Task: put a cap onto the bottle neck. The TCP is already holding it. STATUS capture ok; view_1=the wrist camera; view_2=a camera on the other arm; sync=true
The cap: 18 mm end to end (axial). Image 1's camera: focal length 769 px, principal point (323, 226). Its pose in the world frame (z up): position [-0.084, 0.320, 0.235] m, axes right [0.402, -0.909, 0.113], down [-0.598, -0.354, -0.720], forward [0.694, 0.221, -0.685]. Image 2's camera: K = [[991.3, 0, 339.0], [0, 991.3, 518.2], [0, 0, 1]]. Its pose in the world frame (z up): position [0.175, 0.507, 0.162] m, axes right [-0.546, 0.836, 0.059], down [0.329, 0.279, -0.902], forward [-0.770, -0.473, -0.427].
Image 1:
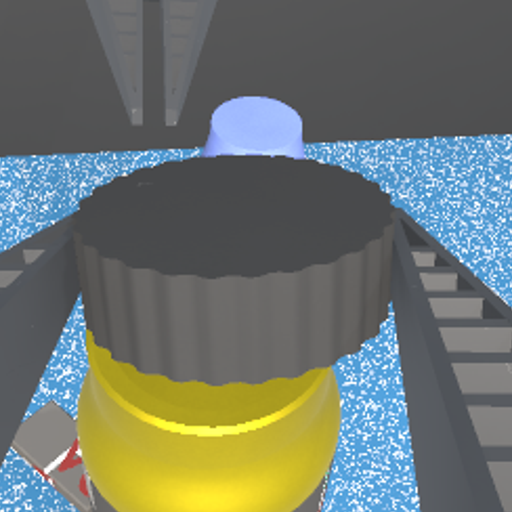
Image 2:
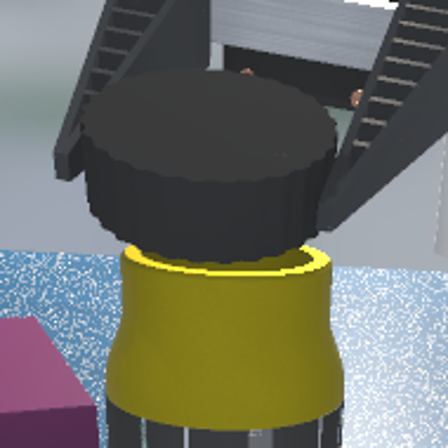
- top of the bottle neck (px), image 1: (214, 322)
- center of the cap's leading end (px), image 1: (240, 296)
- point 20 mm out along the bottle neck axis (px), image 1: (216, 249)
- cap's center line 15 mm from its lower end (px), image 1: (237, 219)
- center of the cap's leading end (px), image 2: (211, 198)
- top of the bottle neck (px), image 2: (227, 253)
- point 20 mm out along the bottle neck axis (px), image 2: (228, 159)
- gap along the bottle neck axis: 11 mm
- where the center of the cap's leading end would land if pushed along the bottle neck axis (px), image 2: (210, 250)
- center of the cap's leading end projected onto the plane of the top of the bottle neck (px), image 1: (237, 335)
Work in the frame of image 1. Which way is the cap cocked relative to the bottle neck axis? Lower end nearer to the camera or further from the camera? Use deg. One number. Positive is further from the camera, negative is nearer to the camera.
-19.9
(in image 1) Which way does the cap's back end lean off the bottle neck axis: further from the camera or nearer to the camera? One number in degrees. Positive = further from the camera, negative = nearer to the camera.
+19.9
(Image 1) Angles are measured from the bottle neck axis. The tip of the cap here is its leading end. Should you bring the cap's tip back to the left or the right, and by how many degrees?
The left, 4.4°
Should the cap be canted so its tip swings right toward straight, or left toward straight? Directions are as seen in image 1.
Left
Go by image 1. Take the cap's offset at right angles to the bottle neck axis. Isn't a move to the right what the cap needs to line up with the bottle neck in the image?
No
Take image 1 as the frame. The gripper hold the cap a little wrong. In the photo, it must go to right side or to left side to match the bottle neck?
Left side
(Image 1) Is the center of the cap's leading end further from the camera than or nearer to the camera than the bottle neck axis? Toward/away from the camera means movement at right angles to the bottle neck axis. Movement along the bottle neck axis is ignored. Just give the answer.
nearer
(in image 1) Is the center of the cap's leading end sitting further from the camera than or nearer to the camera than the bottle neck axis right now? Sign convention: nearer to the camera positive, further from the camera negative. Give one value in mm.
+3
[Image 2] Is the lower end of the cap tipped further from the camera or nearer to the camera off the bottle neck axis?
further
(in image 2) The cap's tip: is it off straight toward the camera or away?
Away, by 20.4°.
